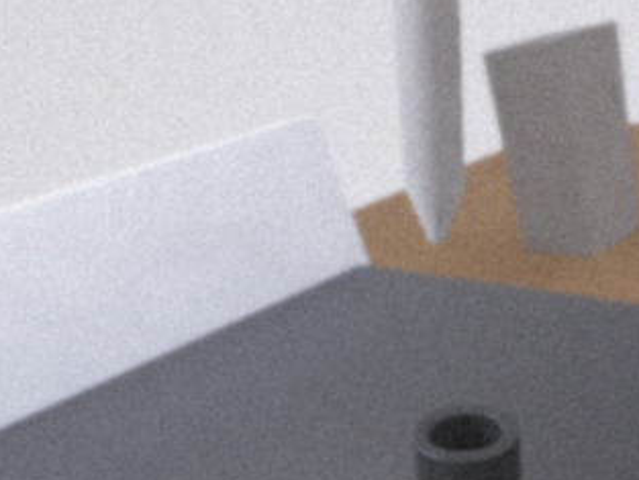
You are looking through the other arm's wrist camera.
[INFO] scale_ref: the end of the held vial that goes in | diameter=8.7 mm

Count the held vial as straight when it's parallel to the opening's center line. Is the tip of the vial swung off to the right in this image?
No.
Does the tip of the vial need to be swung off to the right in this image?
Yes.
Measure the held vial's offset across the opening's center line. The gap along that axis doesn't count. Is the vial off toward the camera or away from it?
away
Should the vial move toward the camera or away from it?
toward
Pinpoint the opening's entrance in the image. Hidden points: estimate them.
(465, 429)
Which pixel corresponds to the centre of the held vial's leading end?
(437, 240)
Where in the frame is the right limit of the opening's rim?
(501, 426)
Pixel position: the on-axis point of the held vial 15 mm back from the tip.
(431, 126)
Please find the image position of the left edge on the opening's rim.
(428, 432)
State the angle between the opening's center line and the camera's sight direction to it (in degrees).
59
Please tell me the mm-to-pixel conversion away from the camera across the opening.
3.6
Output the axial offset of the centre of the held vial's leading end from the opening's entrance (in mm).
19.8
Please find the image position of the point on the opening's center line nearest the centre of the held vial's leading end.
(453, 292)
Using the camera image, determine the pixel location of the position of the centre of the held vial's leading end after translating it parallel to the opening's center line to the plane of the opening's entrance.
(449, 363)
